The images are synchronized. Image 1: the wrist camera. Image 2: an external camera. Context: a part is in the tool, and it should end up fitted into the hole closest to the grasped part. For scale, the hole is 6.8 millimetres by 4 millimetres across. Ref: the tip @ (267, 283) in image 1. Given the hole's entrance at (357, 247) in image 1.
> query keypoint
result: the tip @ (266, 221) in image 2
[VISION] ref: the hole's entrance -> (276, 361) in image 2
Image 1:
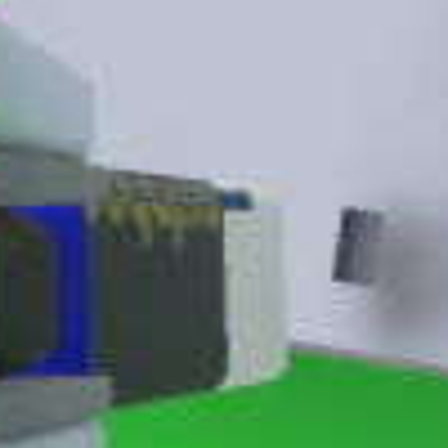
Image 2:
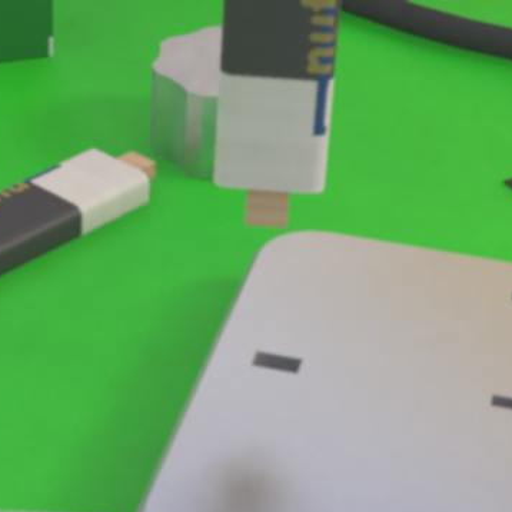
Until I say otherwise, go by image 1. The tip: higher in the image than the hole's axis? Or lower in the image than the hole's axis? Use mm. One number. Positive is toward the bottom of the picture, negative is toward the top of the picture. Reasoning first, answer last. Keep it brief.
Tip at (267, 283), hole at (357, 247)
Gap along the axis ≈ 22.0 mm
Pushed straight in, it lands at (329, 281)
Its miss has a component of 34.3 px toward the bottom of the picture
Scale that way ≈ 10.83 px/mm
Offset = 34.3 / 10.83 = 3.2 mm
Answer: 3.2

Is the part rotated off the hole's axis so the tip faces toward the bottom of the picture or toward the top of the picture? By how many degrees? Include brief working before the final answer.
Tip at (267, 283)
50 mm back along its center line: (51, 290)
If it were straight, that would be at (51, 290)
The difference has a component of 0.0 px toward the top of the picture
At about 16.67 px/mm, that's 0.0 / 16.67 = 0.0 mm
Its rear end leans asin(0.0 / 50) = 0° that way
Answer: 0 degrees

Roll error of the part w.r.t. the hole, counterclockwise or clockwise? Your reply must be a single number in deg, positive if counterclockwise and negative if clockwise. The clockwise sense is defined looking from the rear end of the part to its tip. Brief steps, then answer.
Across its tip, its midline runs from (266, 247) to (268, 319)
Matched to the hole, that would run from (272, 248) to (261, 319)
So it's rolled about 11° counterclockwise
Answer: 11

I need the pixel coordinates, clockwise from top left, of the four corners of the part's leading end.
(247, 248), (284, 246), (287, 319), (250, 320)

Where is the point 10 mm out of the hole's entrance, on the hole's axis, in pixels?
(332, 246)

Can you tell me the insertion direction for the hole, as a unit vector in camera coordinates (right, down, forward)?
[0.23, -0.02, 0.97]

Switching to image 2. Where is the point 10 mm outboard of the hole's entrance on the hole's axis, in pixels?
(281, 304)

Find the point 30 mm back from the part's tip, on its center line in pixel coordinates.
(280, 24)

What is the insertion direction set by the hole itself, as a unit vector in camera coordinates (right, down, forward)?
[-0.06, 0.82, 0.56]

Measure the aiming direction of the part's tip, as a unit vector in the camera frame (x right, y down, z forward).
[-0.06, 0.82, 0.56]

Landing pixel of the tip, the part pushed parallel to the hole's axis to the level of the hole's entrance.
(256, 349)

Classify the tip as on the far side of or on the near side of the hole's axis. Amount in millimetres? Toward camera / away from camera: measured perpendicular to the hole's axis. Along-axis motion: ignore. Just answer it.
far side, 2.7 mm

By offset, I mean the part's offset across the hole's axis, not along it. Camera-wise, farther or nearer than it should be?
Farther
